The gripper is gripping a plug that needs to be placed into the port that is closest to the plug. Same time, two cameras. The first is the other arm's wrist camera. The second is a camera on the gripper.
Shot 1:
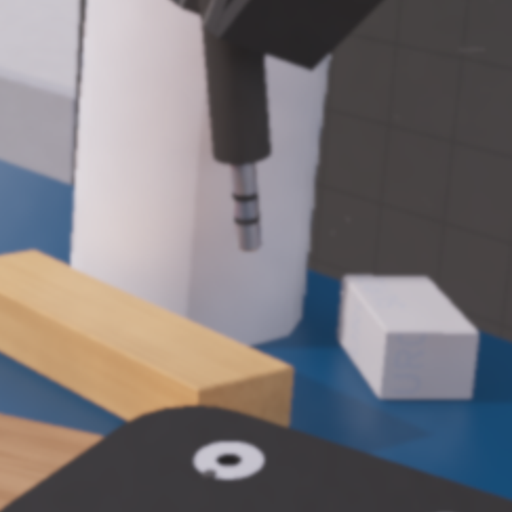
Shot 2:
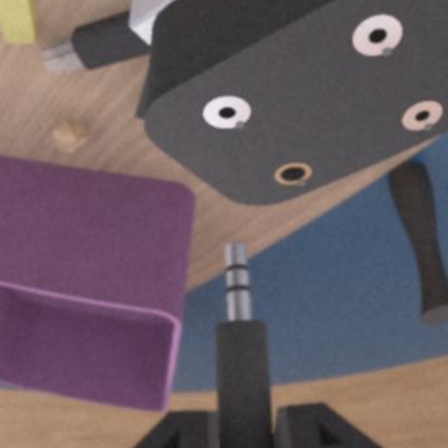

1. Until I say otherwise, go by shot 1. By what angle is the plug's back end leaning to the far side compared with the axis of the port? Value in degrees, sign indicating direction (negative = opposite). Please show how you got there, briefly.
If it were straight, the plug would be seen about 66° from end-on
It's seen about 65° from end-on
Its back end leans 66 - 65 = 1° to the near side, so its tip points to the far side
Answer: -1
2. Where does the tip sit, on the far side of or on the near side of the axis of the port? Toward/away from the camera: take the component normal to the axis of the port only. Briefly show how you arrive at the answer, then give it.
Shot 1: tip at [249, 248], port at [228, 460]
Shot 2: tip at [235, 244], port at [227, 112]
Let g be the gap along the axis, d the offset away from shot 1's camera, and s the offset to the right in shot 1
s ≈ 3.8 mm
In shot 1 it looks 28.8 mm out along the axis: 0.85 g + 0.52 d = 28.8
In shot 2 it looks -0.1 mm across the axis (right is positive): -0.92 d + 0.39 s = -0.1
Solving: g = 32.8 mm, d = 1.7 mm
Answer: Far side
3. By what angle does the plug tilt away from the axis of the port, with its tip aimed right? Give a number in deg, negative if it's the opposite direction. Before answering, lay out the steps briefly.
Tip at [249, 248]
20 mm back along its center line: [238, 112]
If it were straight, that would be at [245, 110]
The difference has a component of 7.1 px left
At about 7.63 px/mm, that's 7.1 / 7.63 = 0.9 mm
Its back end leans asin(0.9 / 20) = 3° that way, so its tip points right
Answer: +3
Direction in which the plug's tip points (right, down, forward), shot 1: [0.11, 0.90, 0.42]
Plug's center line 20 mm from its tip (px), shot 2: [242, 363]
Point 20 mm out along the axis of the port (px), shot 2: [232, 193]
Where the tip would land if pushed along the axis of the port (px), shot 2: [225, 99]
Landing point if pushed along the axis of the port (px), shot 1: [254, 453]
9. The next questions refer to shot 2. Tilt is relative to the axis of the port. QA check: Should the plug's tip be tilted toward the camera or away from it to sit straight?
The tip should be tilted 3° away from the camera.
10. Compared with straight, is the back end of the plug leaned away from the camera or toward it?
Away from the camera
